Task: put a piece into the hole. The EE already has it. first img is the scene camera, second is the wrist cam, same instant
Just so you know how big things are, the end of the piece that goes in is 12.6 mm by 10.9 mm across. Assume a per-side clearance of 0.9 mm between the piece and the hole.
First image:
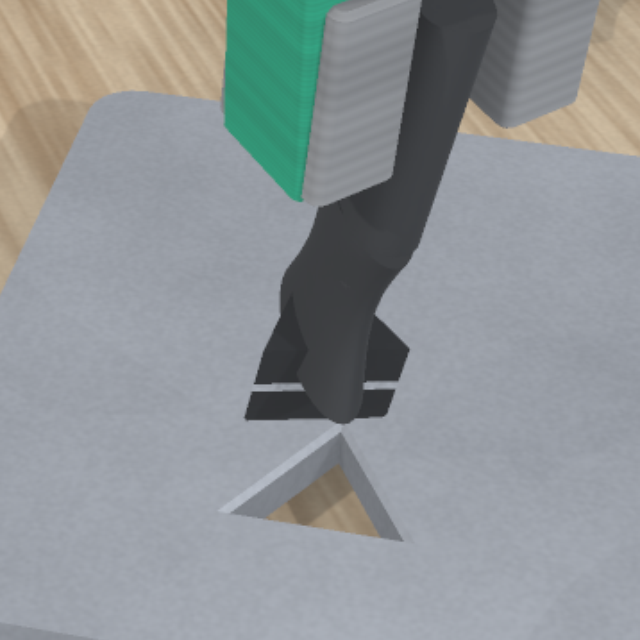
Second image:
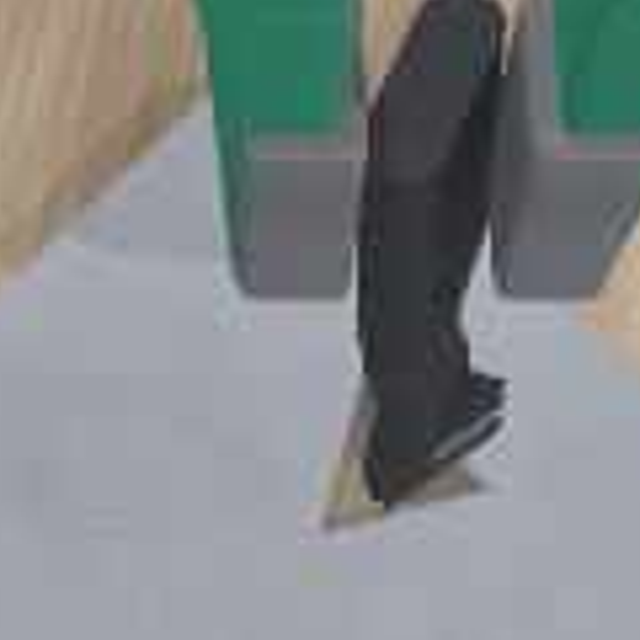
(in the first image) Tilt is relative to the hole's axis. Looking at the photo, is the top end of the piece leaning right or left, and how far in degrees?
Right, 9°
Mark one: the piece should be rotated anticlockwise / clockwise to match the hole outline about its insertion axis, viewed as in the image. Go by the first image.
clockwise
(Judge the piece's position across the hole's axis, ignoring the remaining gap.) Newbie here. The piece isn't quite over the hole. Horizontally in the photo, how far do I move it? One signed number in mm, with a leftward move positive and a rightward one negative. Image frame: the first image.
-2.2 mm
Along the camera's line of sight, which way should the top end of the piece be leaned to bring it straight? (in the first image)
Away from the camera
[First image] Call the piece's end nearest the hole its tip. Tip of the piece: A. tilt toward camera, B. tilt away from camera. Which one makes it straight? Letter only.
A
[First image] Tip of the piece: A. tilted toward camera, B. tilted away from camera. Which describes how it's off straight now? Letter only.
B
